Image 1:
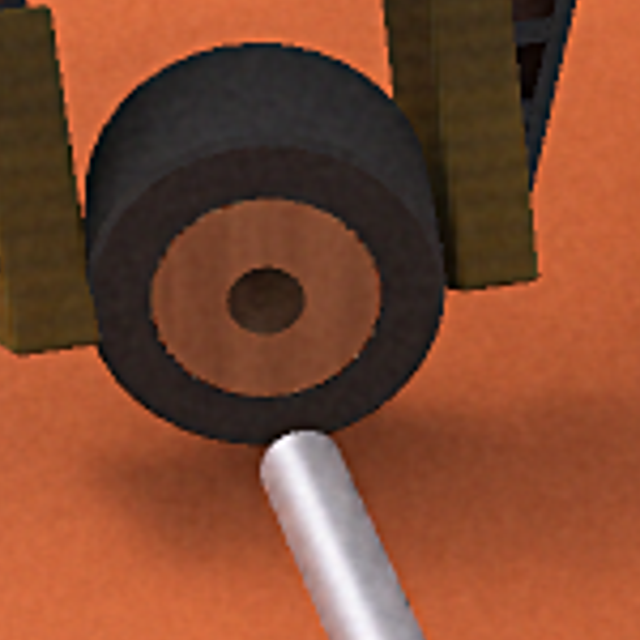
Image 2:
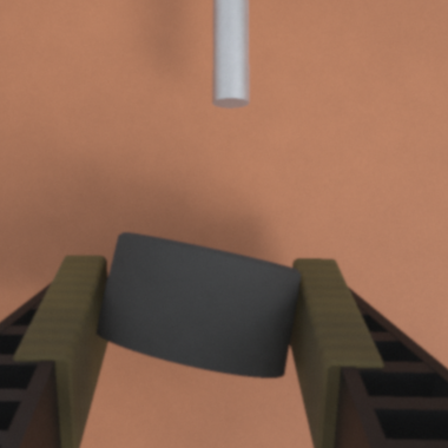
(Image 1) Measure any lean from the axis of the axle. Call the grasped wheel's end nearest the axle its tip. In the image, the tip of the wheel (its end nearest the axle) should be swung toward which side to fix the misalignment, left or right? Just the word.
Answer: right

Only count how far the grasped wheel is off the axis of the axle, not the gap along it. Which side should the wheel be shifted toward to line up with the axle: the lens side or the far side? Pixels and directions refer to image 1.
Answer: the lens side

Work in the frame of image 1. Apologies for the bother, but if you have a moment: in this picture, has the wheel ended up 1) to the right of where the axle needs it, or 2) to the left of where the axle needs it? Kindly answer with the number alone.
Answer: 1

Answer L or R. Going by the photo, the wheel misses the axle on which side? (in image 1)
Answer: R
